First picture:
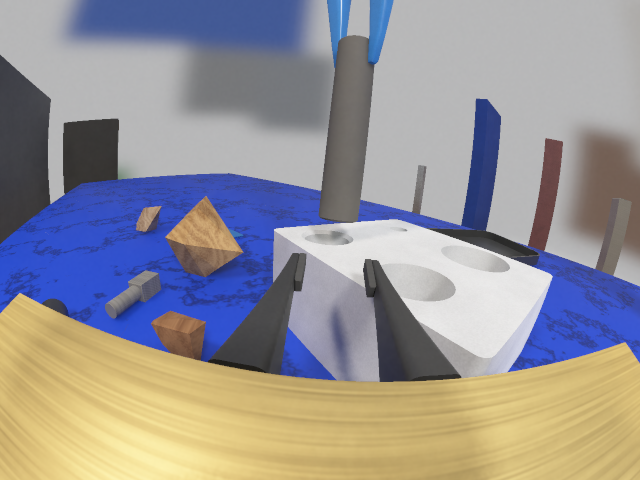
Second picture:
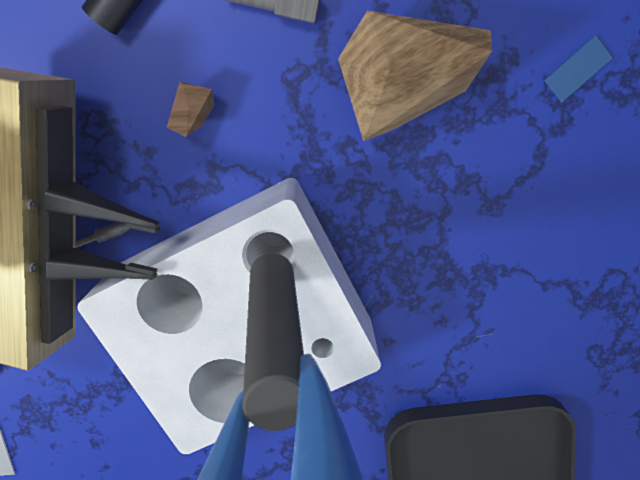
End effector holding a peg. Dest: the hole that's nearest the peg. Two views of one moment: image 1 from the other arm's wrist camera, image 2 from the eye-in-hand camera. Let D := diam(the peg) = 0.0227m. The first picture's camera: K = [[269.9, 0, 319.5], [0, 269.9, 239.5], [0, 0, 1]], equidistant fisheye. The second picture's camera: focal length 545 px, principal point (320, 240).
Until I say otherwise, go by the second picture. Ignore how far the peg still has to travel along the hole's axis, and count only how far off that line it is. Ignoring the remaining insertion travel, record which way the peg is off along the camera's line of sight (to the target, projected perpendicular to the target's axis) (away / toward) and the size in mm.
Away, 4.9 mm
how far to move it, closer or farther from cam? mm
closer, 4.9 mm
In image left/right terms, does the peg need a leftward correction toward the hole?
Yes
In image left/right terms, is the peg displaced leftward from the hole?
No
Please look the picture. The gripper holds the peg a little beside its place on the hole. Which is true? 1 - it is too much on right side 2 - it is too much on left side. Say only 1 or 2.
1
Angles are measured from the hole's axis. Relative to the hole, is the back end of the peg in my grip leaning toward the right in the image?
Yes
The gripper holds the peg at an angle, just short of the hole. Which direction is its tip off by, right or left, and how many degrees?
Left, 5.1 degrees
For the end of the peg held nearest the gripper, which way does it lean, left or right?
right
